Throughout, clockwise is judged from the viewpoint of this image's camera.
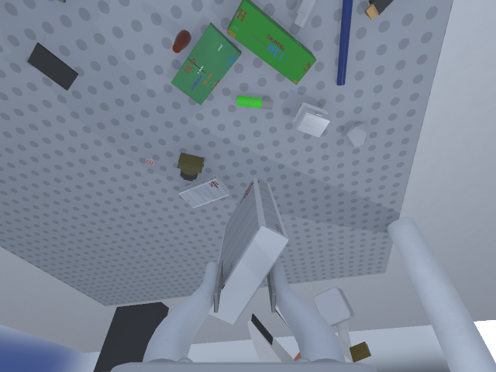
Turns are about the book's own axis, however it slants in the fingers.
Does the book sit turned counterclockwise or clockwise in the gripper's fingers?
Clockwise
